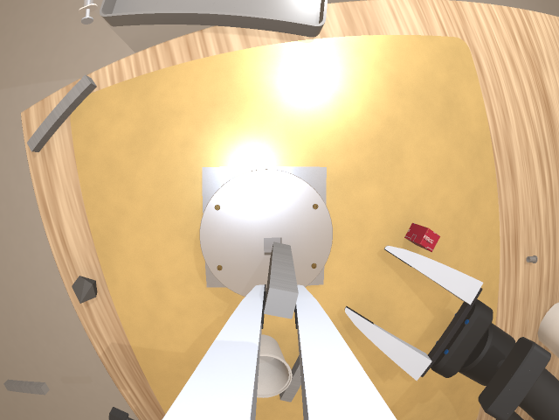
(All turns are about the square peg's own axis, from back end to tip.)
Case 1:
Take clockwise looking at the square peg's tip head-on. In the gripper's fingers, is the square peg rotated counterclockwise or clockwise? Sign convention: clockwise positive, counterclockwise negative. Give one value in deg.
-12

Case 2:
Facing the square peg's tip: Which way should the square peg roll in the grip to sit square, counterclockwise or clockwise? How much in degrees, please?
12° clockwise

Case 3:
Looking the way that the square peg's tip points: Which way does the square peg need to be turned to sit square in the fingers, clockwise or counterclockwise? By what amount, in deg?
12° counterclockwise

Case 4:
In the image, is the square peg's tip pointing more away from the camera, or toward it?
away

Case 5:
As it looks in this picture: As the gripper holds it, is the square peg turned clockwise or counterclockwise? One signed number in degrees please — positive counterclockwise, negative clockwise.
-12
